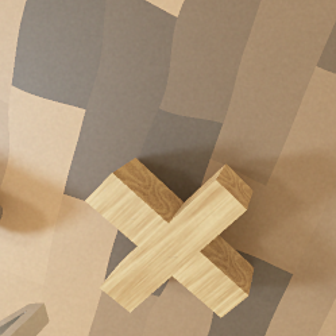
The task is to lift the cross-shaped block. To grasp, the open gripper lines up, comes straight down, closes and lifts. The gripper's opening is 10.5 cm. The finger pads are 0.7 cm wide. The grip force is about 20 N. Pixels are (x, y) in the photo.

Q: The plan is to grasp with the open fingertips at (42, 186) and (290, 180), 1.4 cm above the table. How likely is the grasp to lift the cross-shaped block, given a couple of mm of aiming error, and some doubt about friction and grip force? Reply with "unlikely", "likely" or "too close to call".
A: too close to call
